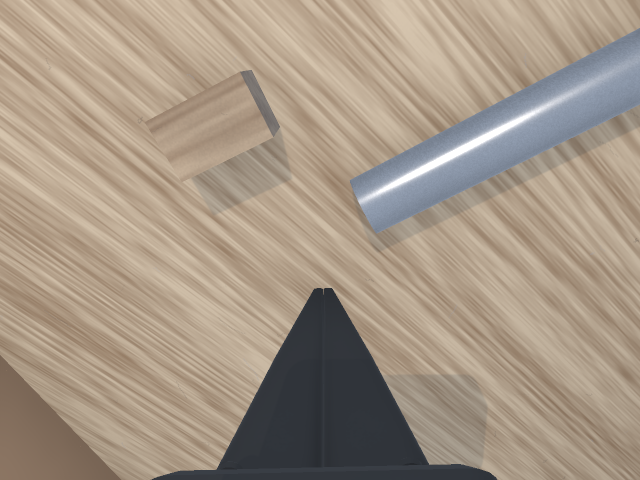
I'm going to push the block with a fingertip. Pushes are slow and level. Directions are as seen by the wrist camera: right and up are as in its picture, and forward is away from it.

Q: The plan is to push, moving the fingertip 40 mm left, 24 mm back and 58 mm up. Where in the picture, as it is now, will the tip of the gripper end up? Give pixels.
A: [210, 146]

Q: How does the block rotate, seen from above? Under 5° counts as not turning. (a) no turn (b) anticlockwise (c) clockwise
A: c

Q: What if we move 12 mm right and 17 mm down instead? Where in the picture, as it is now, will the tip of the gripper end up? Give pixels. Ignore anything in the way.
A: [351, 340]

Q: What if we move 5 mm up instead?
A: [323, 287]

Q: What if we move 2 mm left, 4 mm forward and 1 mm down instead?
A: [319, 301]

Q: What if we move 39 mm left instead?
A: [228, 299]
